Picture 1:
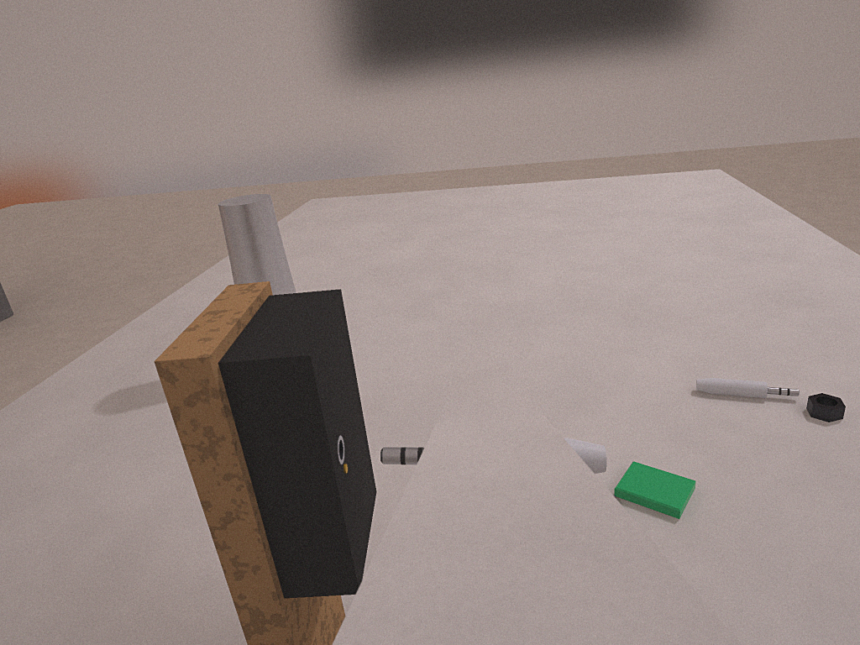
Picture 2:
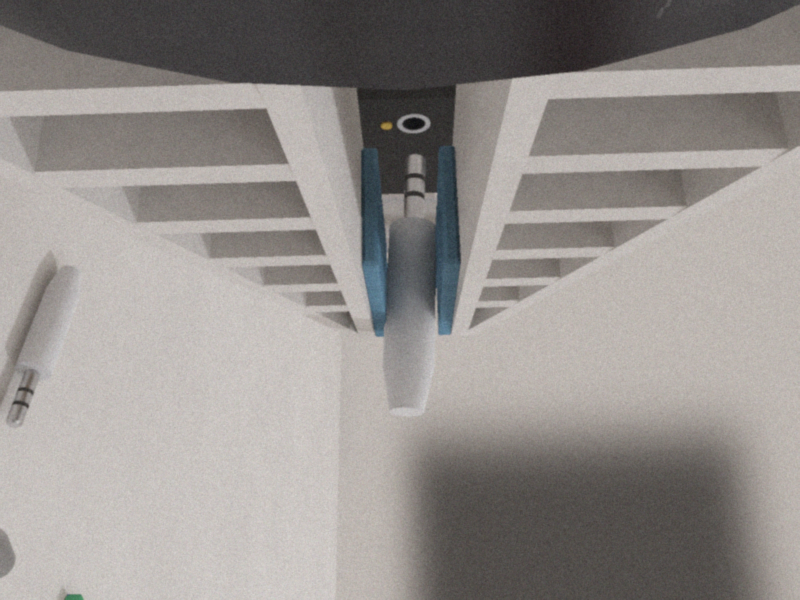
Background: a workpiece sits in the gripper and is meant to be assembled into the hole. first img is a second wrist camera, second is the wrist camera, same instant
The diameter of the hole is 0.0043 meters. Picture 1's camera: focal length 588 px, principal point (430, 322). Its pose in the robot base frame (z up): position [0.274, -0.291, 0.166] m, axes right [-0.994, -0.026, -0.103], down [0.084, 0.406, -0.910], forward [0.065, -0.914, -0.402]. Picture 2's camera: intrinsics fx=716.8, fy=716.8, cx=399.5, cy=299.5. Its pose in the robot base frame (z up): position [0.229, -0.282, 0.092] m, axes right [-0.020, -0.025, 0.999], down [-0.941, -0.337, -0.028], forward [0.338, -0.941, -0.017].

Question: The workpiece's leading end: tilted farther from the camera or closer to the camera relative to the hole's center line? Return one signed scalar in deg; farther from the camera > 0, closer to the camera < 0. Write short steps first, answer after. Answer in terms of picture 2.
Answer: Leading end at (415, 157)
30 mm back along its center line: (409, 318)
If it were straight, that would be at (420, 322)
The difference has a component of 3.4 px closer to the camera
At about 1.96 px/mm, that's 3.4 / 1.96 = 1.7 mm
Its back end leans asin(1.7 / 30) = 3° that way, so its leading end points farther from the camera
=> 3
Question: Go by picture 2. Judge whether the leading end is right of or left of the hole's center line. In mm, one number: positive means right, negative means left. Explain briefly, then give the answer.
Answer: Leading end at (415, 157), hole at (413, 123)
Gap along the axis ≈ 9.0 mm
Pushed straight in, it lands at (414, 113)
Its miss has a component of 0.8 px right
Scale that way ≈ 5.56 px/mm
Offset = 0.8 / 5.56 = 0.1 mm
=> 0.1
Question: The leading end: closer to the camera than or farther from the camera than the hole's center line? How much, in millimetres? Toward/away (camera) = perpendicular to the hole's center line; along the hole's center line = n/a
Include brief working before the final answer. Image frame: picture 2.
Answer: Picture 2: leading end at (415, 157), hole at (413, 123)
Picture 1: leading end at (381, 455), hole at (341, 449)
Let g be the gap along the axis, d the offset away from picture 2's camera, and s the offset to the right in picture 2
s ≈ 0.2 mm
In picture 2 it looks 5.8 mm out along the axis: 0.83 g + 0.55 d = 5.8
In picture 1 it looks 1.7 mm across the axis (down is positive): -0.59 d - 0.81 s = 1.7
Solving: g = 9.1 mm, d = -3.2 mm
=> 3.2 mm closer
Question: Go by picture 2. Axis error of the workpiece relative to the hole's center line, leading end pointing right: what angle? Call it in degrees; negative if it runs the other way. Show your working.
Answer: Leading end at (415, 157)
30 mm back along its center line: (409, 318)
If it were straight, that would be at (420, 322)
The difference has a component of 10.8 px left
At about 6.31 px/mm, that's 10.8 / 6.31 = 1.7 mm
Its back end leans asin(1.7 / 30) = 3° that way, so its leading end points right
=> 3
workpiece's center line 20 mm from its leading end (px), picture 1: (478, 456)
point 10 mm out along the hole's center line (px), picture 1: (387, 446)
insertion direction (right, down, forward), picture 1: [-0.99, 0.08, 0.07]
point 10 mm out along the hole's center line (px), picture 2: (415, 172)
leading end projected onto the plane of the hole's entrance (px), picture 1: (338, 458)
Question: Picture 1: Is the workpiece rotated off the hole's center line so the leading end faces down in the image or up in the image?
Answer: up
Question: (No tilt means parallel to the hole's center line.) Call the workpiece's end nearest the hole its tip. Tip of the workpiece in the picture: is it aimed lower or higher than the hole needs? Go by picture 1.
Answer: higher
